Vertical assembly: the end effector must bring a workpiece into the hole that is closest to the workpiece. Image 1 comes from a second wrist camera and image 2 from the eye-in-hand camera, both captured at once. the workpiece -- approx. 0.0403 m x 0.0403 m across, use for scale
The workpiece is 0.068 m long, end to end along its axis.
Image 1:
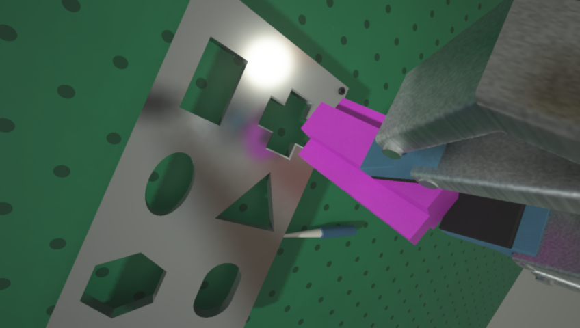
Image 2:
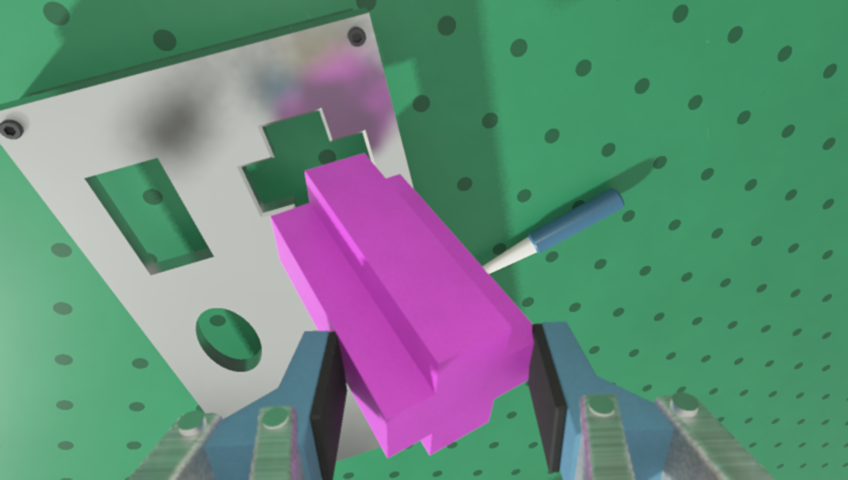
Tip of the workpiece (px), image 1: (326, 133)
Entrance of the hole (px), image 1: (290, 125)
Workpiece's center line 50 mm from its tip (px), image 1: (403, 179)
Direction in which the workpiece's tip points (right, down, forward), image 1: [-0.58, -0.49, 0.65]
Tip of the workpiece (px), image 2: (340, 216)
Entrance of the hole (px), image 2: (311, 175)
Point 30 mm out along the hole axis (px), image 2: (316, 222)
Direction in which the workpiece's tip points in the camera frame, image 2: [-0.52, -0.61, 0.60]
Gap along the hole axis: 30.9 mm
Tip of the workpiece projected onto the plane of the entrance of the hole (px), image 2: (332, 168)
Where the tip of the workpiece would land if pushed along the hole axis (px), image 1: (299, 129)

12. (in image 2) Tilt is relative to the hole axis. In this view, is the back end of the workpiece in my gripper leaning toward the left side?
No

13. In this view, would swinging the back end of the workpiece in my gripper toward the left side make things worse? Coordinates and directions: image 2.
No

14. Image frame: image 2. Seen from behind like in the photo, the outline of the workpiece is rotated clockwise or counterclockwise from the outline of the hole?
clockwise

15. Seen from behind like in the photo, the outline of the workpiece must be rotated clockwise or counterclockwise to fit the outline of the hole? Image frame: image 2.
counterclockwise

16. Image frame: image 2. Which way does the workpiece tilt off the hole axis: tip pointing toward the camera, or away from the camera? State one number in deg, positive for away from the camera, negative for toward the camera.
-10

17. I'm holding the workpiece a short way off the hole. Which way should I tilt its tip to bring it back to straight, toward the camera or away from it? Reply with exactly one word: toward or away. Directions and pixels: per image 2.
away

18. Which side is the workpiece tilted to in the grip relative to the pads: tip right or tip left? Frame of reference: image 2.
Left

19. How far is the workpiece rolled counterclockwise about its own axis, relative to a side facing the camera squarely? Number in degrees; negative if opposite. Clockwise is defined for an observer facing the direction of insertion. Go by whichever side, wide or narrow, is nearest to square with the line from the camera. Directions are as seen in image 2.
-21

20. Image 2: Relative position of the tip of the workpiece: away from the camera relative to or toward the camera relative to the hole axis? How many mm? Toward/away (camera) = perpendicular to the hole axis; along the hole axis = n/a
Toward, 1.7 mm

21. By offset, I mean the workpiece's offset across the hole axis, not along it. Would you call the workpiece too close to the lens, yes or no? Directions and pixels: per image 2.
Yes

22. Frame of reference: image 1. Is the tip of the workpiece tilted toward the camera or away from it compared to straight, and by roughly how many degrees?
Toward the camera, 12°

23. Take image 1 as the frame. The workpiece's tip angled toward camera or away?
toward
